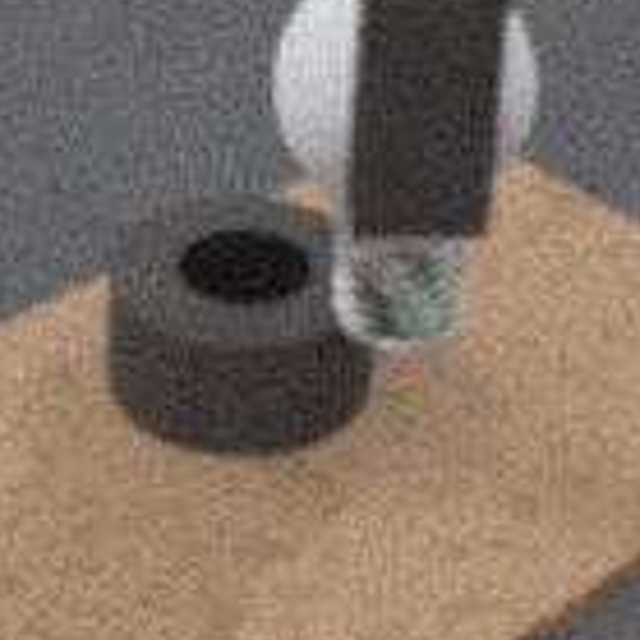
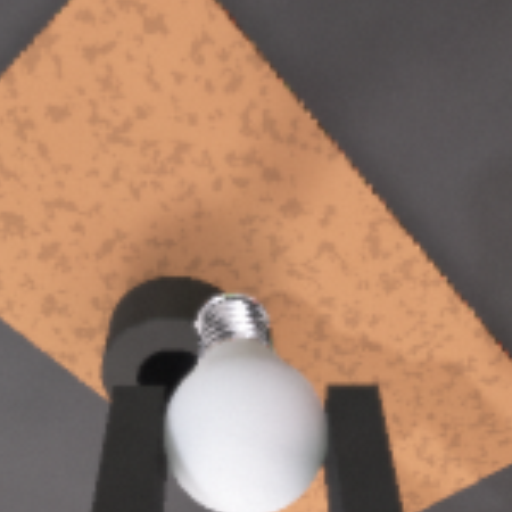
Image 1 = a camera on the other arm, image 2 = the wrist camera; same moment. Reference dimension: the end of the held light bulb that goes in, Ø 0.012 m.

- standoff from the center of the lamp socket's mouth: 2.0 mm
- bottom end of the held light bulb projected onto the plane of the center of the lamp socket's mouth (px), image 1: [397, 329]
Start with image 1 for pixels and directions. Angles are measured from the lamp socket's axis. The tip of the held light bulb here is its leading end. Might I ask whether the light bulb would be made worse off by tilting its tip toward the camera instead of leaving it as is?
No
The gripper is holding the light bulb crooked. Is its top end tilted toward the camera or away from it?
toward
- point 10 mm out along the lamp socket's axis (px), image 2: [171, 417]
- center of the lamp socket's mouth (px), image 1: [245, 266]
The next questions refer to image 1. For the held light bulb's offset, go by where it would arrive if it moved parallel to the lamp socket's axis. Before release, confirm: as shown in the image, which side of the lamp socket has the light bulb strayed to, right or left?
Right
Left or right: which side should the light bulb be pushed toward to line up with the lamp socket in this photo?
left
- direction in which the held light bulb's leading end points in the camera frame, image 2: [-0.07, -0.71, 0.70]
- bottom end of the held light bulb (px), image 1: [398, 312]
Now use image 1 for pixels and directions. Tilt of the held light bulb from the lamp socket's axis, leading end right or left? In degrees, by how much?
right, 2 degrees
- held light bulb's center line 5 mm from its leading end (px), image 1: [399, 270]
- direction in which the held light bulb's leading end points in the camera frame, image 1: [-0.04, 0.84, 0.55]
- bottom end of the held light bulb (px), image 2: [232, 320]
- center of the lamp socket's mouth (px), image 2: [175, 379]
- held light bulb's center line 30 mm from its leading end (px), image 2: [248, 454]
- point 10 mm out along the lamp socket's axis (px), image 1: [249, 179]
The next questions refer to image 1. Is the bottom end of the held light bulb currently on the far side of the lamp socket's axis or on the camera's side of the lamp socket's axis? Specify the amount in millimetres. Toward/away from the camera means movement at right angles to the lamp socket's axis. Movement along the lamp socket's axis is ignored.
camera's side, 9.0 mm
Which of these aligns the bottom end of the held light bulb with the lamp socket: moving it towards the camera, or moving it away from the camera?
away
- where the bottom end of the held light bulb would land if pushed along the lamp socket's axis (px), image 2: [232, 313]
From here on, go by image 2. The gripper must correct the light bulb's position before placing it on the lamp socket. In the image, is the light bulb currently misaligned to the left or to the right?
To the right
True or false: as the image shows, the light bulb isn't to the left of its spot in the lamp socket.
True
